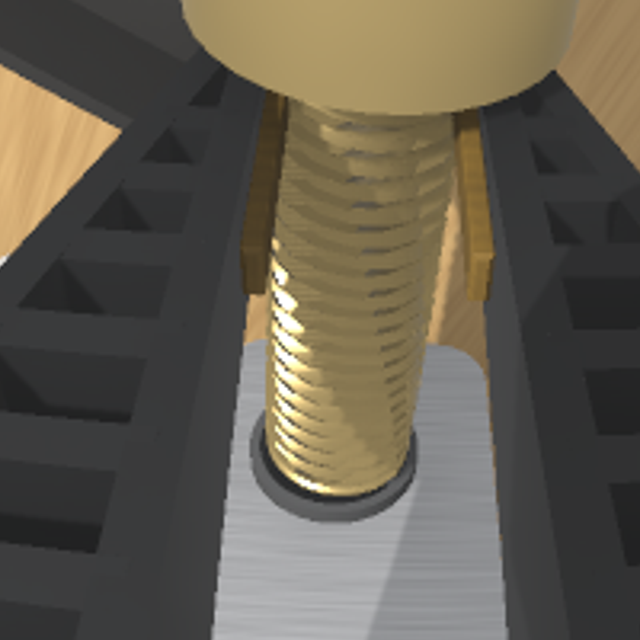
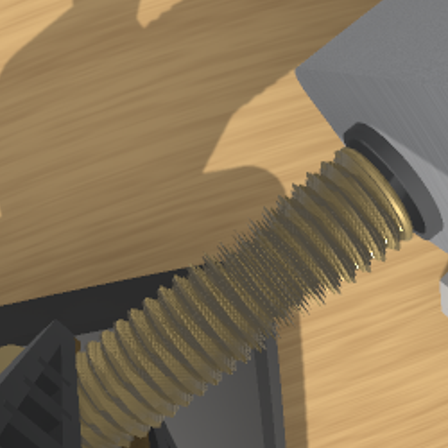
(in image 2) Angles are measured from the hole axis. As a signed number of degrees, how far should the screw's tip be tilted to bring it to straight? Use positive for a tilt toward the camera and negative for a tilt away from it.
+2°

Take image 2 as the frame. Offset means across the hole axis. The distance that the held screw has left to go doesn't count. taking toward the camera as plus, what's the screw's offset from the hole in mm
+1 mm

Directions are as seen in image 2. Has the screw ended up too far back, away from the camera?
No

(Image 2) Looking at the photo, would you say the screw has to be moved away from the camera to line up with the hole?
Yes

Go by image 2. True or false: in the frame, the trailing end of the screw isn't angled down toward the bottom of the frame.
True

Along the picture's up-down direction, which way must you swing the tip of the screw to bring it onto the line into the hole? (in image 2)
Upward
